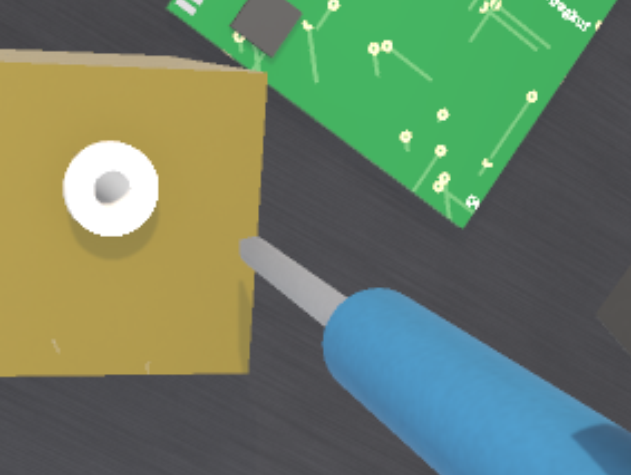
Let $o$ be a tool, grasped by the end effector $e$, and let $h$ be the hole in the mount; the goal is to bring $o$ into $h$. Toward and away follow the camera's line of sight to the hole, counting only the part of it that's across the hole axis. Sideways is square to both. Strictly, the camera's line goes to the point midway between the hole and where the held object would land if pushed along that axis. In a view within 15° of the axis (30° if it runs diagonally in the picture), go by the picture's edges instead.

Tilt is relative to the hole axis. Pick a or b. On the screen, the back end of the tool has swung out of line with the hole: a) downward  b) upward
a
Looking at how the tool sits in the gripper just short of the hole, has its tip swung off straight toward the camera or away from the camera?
Its tip has swung 3.8° away from the camera.
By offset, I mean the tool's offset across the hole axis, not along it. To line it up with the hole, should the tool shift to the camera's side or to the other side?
the camera's side
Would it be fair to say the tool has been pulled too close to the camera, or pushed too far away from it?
pushed
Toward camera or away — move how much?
17.2 mm toward the camera.
